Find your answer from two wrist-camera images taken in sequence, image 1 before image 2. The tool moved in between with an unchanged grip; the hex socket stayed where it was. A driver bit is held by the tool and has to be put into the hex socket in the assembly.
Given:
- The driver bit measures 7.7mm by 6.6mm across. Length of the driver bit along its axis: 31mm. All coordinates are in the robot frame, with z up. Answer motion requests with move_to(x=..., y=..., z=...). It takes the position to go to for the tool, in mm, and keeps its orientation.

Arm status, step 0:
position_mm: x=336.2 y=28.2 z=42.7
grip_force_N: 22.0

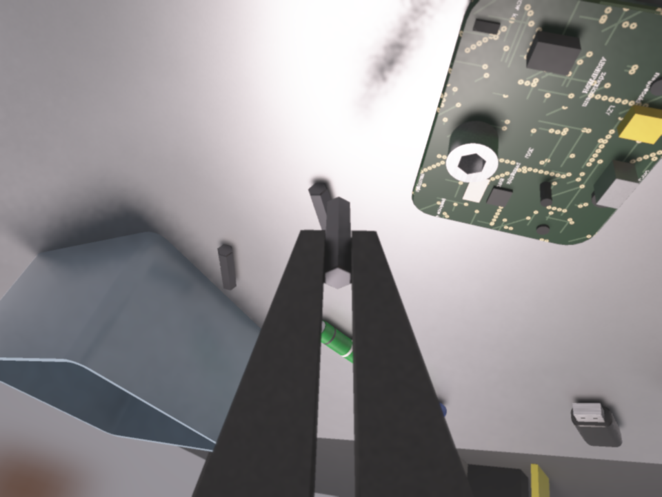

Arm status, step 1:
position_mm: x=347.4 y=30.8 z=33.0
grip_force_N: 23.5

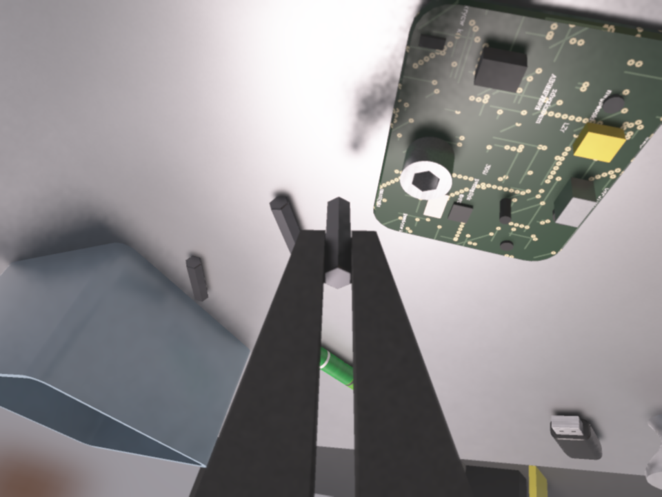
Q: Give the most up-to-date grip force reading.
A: 23.5 N
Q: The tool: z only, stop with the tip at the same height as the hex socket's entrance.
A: move_to(x=347.4, y=30.8, z=29.4)
